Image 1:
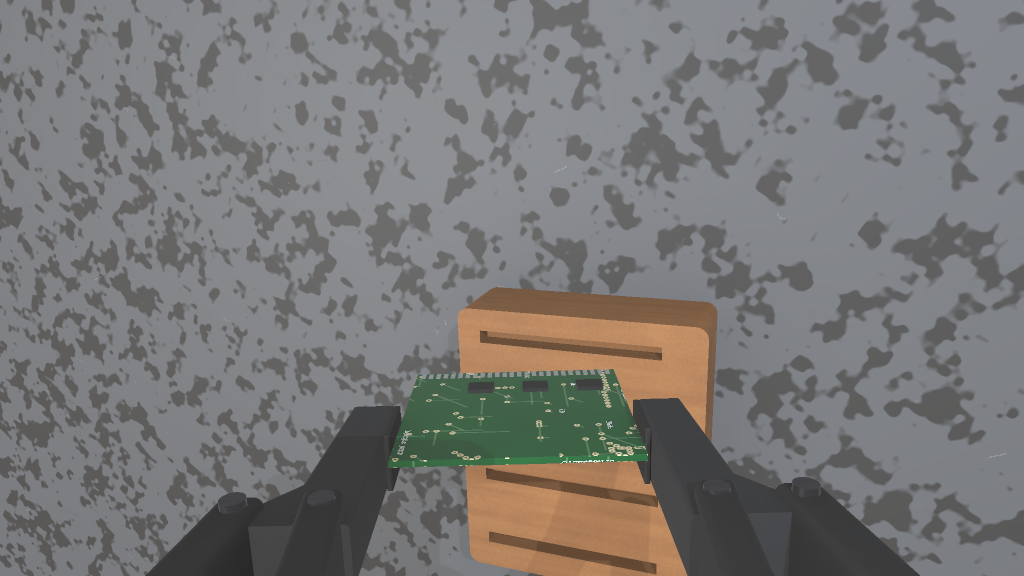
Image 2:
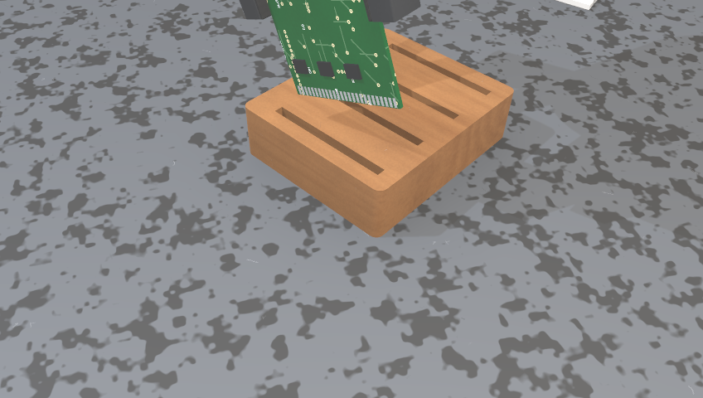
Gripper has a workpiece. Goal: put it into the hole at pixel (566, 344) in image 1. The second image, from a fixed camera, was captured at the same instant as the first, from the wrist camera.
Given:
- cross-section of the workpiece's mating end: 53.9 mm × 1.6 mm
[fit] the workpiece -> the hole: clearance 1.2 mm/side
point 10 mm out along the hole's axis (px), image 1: (557, 356)

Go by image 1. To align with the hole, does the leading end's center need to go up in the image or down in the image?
up
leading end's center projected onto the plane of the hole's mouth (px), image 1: (540, 347)
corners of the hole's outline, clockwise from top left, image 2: (274, 111), (281, 106), (384, 169), (377, 175)
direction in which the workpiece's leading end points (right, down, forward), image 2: [0.26, 0.82, 0.51]
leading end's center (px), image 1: (515, 374)
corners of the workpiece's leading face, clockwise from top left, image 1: (420, 374), (610, 368), (610, 374), (421, 379)
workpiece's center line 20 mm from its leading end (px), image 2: (331, 48)
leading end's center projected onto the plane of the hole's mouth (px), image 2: (345, 146)
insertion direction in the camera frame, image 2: [-0.03, 0.72, 0.70]
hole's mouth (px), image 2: (327, 139)
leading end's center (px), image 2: (346, 100)

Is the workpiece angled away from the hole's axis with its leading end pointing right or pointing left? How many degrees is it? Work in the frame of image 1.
21 degrees left

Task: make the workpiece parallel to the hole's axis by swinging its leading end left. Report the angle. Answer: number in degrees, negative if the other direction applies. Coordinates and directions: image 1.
-21
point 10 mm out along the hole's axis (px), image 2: (327, 118)

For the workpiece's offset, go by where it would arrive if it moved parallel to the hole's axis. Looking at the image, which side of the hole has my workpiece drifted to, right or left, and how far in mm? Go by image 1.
Left, 8.3 mm

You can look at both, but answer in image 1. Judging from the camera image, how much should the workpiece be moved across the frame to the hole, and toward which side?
8.3 mm toward the right

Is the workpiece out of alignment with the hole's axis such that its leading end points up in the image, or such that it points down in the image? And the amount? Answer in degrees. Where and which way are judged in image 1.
3 degrees down

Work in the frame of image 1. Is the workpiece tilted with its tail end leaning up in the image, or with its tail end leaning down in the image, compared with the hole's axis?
up
